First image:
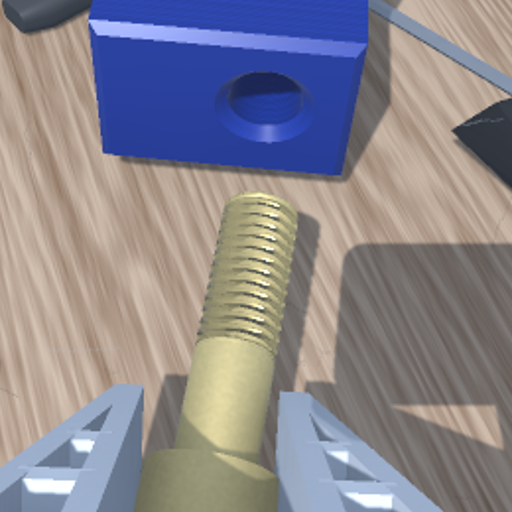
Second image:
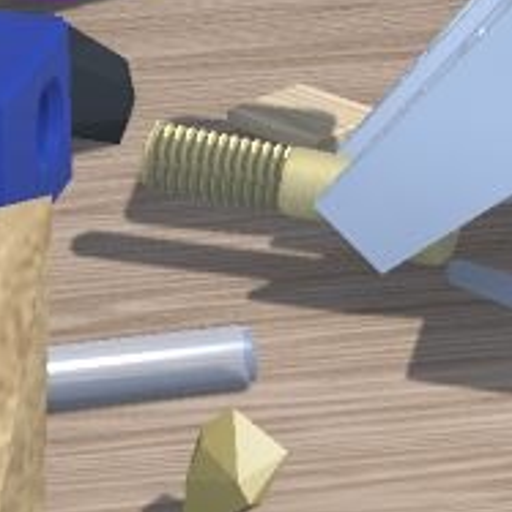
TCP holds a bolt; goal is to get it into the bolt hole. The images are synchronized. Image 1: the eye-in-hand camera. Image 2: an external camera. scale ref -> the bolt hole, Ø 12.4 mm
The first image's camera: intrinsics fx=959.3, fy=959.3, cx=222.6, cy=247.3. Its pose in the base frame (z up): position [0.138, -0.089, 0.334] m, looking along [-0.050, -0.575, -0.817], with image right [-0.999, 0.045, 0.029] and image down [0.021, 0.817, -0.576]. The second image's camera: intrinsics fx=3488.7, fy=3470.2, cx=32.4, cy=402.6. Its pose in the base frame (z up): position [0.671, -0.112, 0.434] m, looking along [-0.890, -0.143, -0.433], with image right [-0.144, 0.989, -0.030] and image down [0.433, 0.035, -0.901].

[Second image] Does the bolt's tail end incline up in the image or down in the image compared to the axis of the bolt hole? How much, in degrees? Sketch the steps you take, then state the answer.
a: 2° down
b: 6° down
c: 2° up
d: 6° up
Leading end at (151, 153)
30 mm back along its center line: (321, 186)
If it were straight, that would be at (325, 167)
The difference has a component of 19.4 px down in the image
At about 5.98 px/mm, that's 19.4 / 5.98 = 3.2 mm
Its tail end leans asin(3.2 / 30) = 6° that way, so its leading end points up in the image
Answer: b
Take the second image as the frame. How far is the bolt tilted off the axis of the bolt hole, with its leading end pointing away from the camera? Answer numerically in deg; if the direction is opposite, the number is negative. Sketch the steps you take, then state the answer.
If it were straight, the bolt would be seen about 76° from end-on
It's seen about 74° from end-on
Its tail end leans 76 - 74 = 2° closer to the camera, so its leading end points farther from the camera
Answer: 2
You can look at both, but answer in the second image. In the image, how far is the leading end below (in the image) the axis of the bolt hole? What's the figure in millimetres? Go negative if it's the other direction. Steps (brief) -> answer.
Leading end at (151, 153), bolt hole at (49, 123)
Gap along the axis ≈ 17.5 mm
Pushed straight in, it lands at (52, 145)
Its miss has a component of 22.5 px down in the image
Scale that way ≈ 5.86 px/mm
Offset = 22.5 / 5.86 = 3.8 mm
Answer: 3.8
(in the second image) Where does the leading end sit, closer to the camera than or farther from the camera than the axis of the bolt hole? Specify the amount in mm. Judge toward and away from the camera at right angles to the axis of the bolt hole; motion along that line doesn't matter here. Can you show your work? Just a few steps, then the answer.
The second image: leading end at (151, 153), bolt hole at (49, 123)
The first image: leading end at (261, 211), bolt hole at (264, 108)
Let g be the gap along the axis, d the offset away from the second image's camera, and s the offset downward in the second image
s ≈ 3.8 mm
In the second image it looks 17.6 mm out along the axis: 0.96 g + 0.27 d = 17.6
In the first image it looks 1.0 mm across the axis (right is positive): 0.93 d - 0.37 s = 1.0
Solving: g = 17.6 mm, d = 2.6 mm
Answer: 2.6 mm farther
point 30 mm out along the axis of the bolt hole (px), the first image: (250, 260)
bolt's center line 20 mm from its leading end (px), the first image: (240, 326)
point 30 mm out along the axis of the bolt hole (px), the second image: (221, 136)
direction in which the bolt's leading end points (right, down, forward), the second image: [-0.93, -0.20, 0.29]
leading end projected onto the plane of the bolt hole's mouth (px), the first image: (269, 127)
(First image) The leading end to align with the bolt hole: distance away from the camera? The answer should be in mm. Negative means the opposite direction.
-4.5
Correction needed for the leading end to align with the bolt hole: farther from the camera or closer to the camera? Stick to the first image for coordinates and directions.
closer
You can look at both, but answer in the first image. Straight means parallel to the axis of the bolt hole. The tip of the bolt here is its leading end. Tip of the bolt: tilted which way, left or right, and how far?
4° to the right
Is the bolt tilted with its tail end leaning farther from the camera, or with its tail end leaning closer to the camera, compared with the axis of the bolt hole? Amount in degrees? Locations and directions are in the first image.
5° farther
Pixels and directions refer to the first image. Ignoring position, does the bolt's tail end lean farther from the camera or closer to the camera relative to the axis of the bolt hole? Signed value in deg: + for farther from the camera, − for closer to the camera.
5
